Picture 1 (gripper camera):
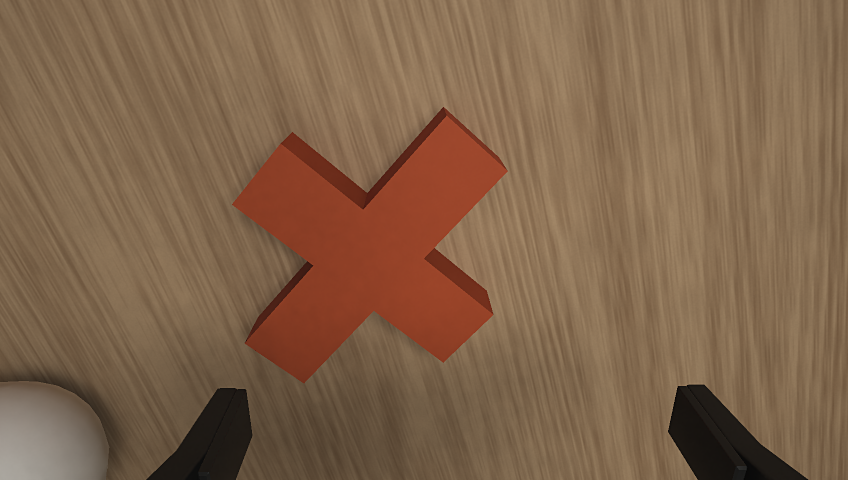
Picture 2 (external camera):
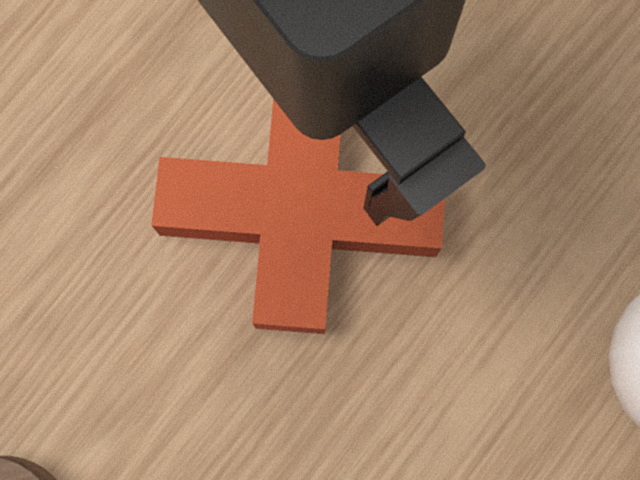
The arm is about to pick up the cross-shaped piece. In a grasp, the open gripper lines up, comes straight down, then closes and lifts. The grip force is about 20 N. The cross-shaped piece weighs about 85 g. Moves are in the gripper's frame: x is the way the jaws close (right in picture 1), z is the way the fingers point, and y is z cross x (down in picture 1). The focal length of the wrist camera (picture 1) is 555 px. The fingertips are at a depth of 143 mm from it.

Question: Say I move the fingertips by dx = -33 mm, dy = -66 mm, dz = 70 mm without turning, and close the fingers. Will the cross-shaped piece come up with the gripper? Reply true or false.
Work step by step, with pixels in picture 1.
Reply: Open fingertips: (182, 108) and (514, 109)
Their height above the table: 11 mm
Way in: clear.
The fingers overlap it by 8 mm from their tips.
They only catch its edge, so the first finger pushes it aside.
Answer: false

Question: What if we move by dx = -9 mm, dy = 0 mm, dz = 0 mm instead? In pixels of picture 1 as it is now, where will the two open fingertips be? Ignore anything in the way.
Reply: (214, 412) and (637, 408)

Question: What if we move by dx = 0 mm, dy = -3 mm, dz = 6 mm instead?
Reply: (255, 386) and (663, 383)
